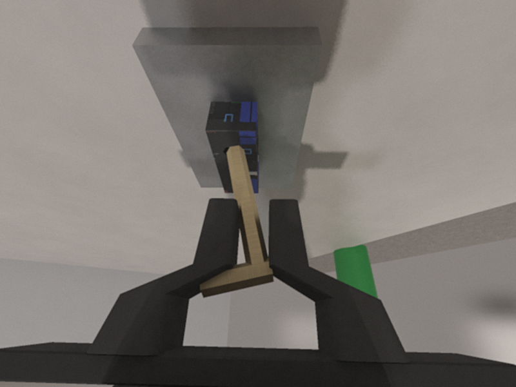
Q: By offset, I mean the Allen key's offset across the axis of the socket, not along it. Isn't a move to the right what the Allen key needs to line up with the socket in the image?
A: No

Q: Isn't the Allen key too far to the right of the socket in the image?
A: Yes

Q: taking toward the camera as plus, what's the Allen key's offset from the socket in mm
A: +17.8 mm

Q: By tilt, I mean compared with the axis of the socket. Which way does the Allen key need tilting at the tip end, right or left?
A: Right

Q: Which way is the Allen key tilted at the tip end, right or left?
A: Left

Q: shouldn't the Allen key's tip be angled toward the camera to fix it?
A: yes

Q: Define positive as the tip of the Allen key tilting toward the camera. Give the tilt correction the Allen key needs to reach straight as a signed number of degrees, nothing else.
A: 3

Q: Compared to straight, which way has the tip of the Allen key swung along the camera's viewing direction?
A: Away from the camera
